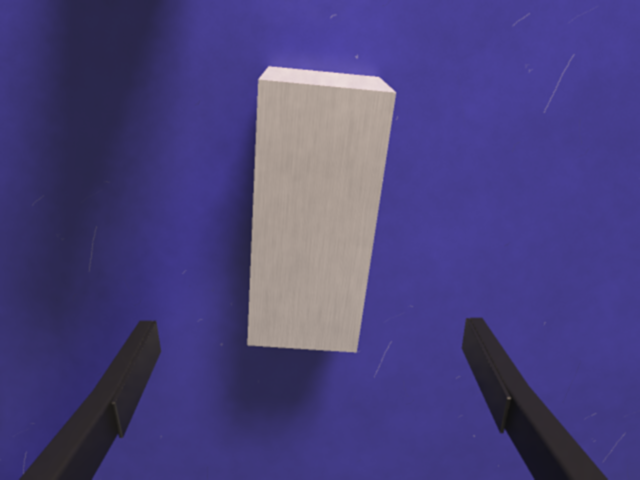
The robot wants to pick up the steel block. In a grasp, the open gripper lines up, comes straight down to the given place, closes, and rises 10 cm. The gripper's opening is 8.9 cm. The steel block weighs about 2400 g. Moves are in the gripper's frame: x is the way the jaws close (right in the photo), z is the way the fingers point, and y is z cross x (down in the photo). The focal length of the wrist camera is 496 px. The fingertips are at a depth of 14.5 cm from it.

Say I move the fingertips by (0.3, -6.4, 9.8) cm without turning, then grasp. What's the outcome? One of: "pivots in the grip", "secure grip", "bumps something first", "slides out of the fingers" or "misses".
slides out of the fingers

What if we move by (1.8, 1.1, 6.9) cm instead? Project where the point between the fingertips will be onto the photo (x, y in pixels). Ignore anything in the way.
(352, 261)

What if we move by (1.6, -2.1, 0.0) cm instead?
(368, 271)
